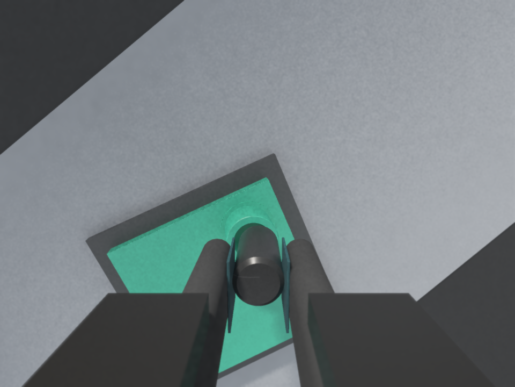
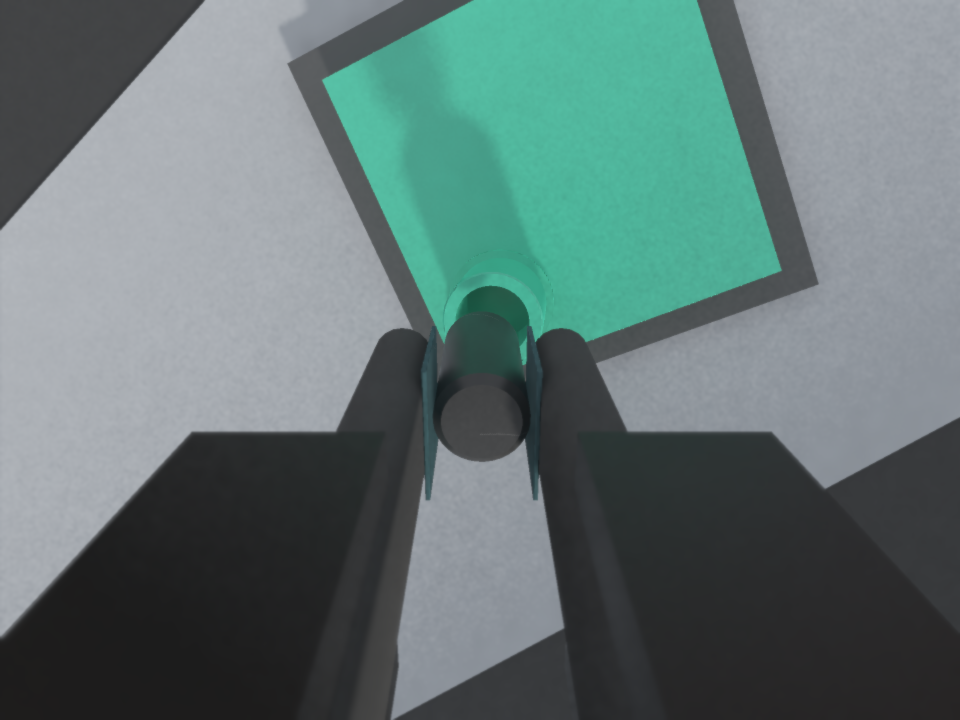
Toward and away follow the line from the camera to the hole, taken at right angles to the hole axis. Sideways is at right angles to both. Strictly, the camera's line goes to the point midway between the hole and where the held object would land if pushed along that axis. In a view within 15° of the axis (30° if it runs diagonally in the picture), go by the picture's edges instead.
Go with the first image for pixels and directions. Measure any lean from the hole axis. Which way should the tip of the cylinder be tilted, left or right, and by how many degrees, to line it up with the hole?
Left, 7 degrees

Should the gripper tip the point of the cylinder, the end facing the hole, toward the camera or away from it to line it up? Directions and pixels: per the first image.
Toward the camera

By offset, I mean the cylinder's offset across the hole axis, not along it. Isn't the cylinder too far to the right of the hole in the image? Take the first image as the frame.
Yes

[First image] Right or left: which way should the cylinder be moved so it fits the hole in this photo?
left

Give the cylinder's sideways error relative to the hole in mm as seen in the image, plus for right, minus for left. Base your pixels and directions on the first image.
+2.0 mm

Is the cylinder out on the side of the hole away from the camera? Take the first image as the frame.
No

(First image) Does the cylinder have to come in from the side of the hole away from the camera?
No
